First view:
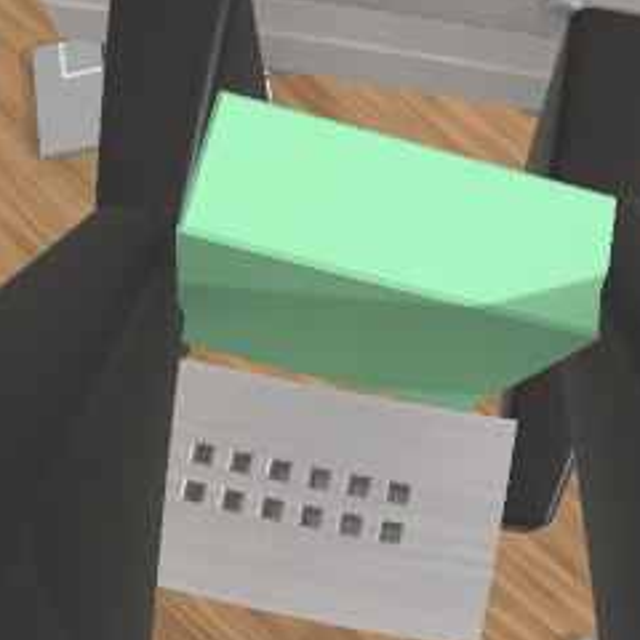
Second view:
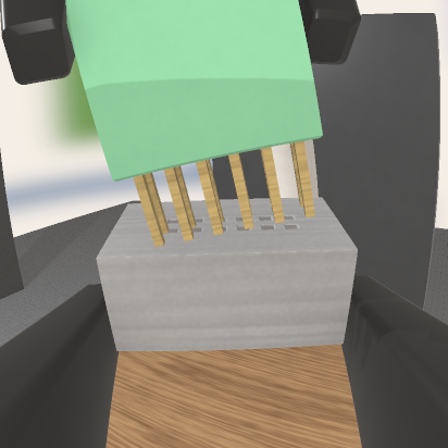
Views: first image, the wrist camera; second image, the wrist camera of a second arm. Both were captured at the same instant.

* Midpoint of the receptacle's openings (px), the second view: x=231, y=223
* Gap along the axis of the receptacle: 4.9 mm
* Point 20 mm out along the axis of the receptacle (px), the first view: x=271, y=466
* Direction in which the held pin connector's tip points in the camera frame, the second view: [0.21, 0.86, 0.46]
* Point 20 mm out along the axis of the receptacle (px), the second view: x=228, y=86
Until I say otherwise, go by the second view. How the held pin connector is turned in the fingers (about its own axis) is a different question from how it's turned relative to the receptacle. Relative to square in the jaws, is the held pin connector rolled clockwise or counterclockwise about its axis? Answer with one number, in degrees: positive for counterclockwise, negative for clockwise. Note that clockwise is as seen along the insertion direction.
-13
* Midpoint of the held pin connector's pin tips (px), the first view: x=317, y=352
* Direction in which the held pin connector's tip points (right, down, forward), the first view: [-0.17, 0.38, 0.91]
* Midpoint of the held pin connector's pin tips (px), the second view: x=233, y=223
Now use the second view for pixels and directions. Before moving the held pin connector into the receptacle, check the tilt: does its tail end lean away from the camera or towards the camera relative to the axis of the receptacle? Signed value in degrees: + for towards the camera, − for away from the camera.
0
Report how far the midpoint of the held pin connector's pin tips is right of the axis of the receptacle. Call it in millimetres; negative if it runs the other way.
+0.3
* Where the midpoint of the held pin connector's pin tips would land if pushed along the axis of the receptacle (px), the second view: x=234, y=260
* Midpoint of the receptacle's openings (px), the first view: x=294, y=493
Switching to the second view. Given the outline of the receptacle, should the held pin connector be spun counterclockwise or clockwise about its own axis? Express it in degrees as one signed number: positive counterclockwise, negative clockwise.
+1
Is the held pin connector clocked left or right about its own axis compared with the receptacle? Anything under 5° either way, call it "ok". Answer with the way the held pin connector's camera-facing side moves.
ok
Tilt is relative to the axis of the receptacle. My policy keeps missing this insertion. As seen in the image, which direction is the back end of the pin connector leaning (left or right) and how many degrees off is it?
Left, 11 degrees
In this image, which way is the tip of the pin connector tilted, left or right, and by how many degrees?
Right, 11 degrees
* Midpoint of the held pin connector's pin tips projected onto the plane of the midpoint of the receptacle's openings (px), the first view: x=320, y=365
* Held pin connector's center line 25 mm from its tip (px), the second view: x=182, y=7
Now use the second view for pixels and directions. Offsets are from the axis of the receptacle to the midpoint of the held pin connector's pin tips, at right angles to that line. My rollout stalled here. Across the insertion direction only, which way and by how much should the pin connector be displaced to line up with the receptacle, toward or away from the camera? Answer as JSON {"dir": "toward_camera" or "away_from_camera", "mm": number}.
{"dir": "away_from_camera", "mm": 11.8}
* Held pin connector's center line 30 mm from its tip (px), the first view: x=386, y=248
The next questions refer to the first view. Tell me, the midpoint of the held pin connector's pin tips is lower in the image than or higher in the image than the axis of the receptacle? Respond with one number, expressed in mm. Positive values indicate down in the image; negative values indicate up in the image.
-11.6
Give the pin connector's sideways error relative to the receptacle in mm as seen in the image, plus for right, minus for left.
+2.2 mm
